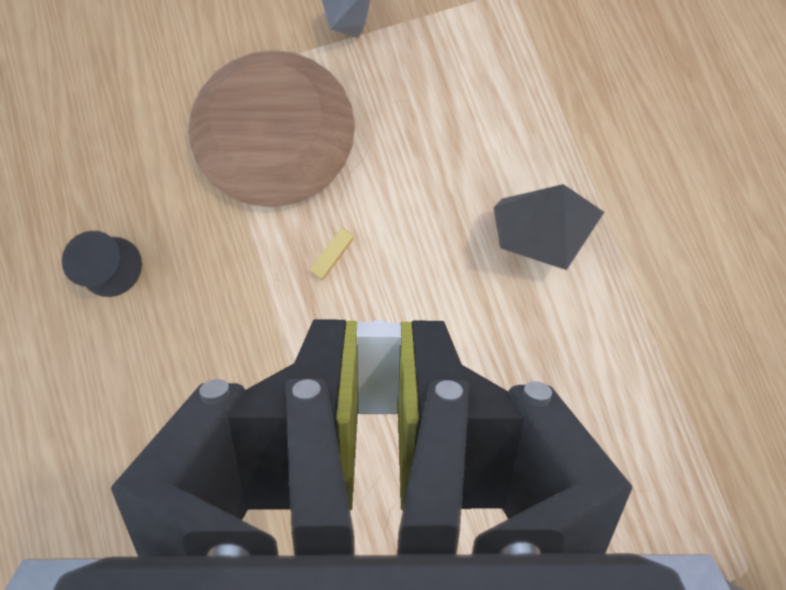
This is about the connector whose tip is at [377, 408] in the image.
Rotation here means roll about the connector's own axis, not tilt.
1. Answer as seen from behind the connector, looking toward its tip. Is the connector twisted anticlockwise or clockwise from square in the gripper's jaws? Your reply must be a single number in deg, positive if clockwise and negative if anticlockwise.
0

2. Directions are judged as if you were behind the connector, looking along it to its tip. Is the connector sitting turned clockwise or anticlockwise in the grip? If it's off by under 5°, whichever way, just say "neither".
neither
